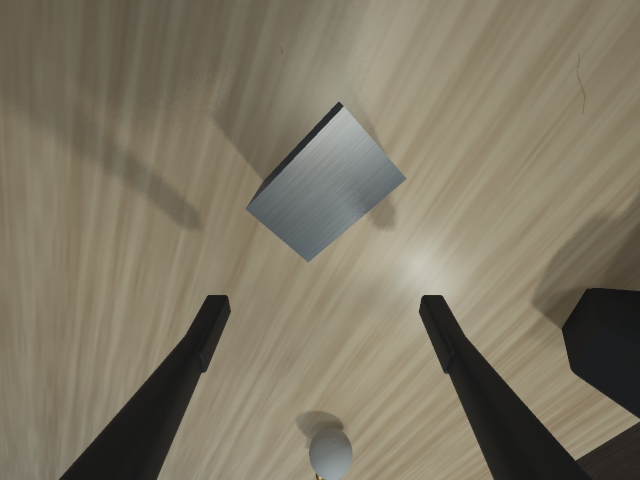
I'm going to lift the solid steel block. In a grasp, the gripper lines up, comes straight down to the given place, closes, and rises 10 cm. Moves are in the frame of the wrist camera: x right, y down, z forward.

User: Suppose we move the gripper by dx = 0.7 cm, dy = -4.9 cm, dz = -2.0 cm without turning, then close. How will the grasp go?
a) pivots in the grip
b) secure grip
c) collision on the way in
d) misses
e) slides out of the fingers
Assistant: b

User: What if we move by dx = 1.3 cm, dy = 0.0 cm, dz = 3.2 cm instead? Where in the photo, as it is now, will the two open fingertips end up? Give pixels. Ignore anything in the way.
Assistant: (273, 290) and (424, 290)

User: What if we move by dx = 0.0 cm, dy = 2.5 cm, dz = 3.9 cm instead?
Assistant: (251, 333) and (395, 334)

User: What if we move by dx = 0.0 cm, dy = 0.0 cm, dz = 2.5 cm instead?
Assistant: (245, 293) and (402, 293)
